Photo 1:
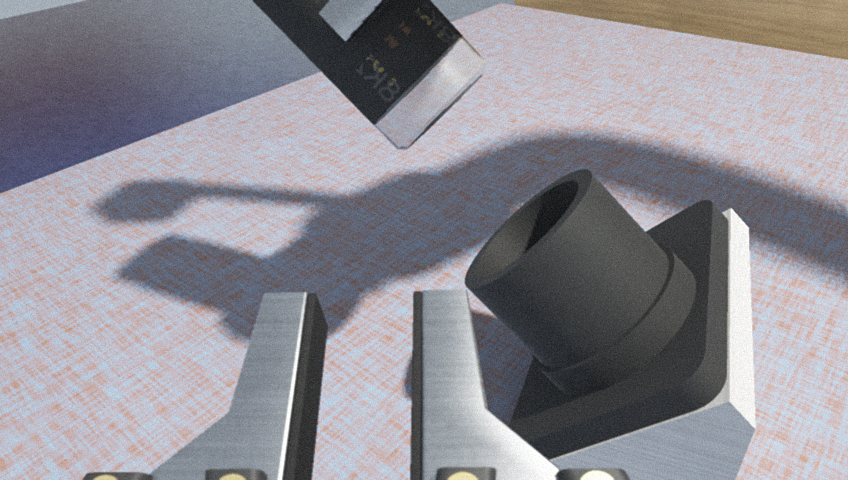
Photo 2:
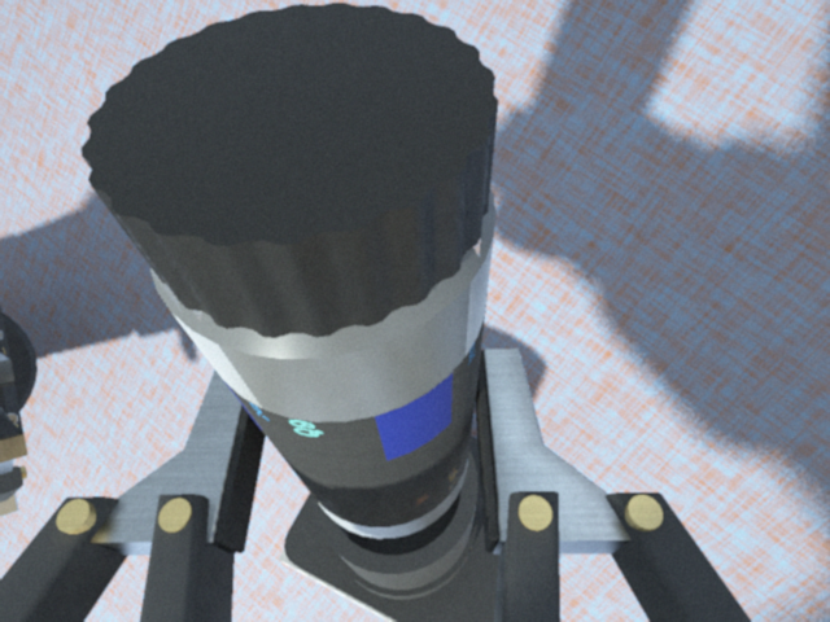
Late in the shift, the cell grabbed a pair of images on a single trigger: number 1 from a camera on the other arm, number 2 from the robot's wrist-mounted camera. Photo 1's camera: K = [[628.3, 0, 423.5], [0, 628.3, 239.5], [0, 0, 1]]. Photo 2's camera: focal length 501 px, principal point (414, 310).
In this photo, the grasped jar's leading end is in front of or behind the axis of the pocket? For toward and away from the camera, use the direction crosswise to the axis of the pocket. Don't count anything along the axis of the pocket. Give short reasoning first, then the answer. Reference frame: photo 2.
Photo 2: leading end at (388, 454), pocket at (394, 481)
Photo 1: leading end at (445, 110), pocket at (525, 227)
Let g be the gap along the axis, d the offset away from photo 2's camera, and s the offset to the right in photo 2
s ≈ 0.3 mm
In photo 2 it looks 6.3 mm out along the axis: 0.3 g + 0.95 d = 6.3
In photo 1 it looks 43.8 mm out along the axis: 0.97 g - 0.04 d + 0.24 s = 43.8
Solving: g = 44.8 mm, d = -7.5 mm
Answer: In front
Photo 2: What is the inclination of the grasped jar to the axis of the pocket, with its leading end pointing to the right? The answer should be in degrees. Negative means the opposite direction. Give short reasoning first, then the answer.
Leading end at (388, 454)
50 mm back along its center line: (360, 349)
If it were straight, that would be at (360, 349)
The difference has a component of 0.0 px to the left
At about 6.19 px/mm, that's 0.0 / 6.19 = 0.0 mm
Its tail end leans asin(0.0 / 50) = 0° that way
Answer: 0
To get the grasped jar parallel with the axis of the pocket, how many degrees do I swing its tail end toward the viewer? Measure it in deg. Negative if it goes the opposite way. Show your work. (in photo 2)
If it were straight, the grasped jar would be seen about 20° from end-on
It's seen about 20° from end-on
Its tail end leans 20 - 20 = 0°
Answer: 0
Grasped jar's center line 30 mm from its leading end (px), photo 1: (377, 39)
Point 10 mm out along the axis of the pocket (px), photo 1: (504, 206)
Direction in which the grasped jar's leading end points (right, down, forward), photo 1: [0.70, 0.70, 0.15]
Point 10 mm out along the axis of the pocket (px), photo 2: (391, 471)
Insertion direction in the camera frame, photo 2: [0.05, 0.58, 0.81]
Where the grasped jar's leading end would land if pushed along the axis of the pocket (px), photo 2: (401, 503)
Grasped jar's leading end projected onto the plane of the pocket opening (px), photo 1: (540, 211)
